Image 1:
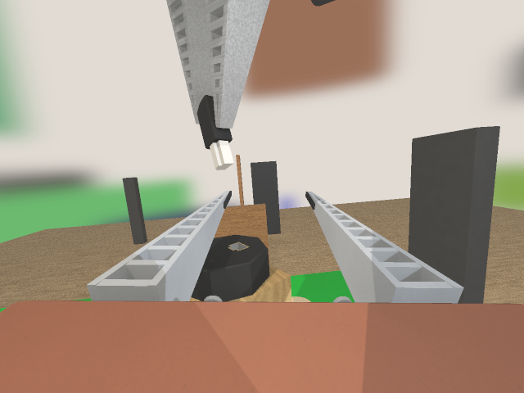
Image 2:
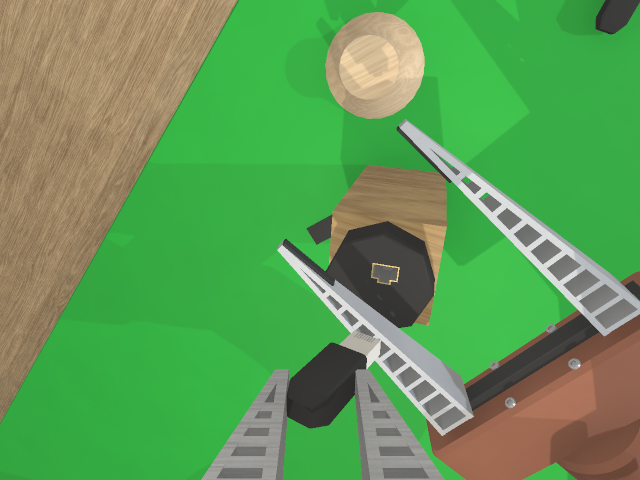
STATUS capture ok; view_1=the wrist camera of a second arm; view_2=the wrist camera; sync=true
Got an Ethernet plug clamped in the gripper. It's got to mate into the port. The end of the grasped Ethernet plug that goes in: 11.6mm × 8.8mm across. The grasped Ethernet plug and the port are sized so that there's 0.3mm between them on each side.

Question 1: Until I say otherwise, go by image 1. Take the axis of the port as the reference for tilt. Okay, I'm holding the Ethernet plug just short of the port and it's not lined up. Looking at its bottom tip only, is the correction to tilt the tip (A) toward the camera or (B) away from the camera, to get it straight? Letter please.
B
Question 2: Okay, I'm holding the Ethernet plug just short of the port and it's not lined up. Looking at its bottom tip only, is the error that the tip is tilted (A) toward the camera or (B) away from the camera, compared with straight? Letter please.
A
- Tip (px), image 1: (224, 166)
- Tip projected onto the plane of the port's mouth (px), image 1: (232, 248)
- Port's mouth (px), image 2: (385, 272)
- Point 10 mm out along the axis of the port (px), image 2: (382, 281)
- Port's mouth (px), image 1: (238, 246)
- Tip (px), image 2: (367, 342)
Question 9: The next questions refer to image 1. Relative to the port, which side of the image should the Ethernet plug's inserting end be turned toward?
Left
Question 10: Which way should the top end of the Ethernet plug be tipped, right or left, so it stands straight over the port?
It should be tipped right.
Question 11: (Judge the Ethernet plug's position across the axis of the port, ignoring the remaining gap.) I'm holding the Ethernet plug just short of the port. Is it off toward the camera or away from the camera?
It's off toward the camera.
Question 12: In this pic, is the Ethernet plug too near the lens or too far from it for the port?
Too near
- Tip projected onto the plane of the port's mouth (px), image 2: (384, 280)
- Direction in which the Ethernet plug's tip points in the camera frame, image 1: [0.26, 0.96, -0.11]
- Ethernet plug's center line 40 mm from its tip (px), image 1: (209, 108)
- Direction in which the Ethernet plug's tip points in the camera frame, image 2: [0.55, -0.30, 0.78]
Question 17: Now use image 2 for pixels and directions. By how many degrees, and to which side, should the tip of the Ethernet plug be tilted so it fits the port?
18° to the left
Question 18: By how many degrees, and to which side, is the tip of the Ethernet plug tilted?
18° to the right
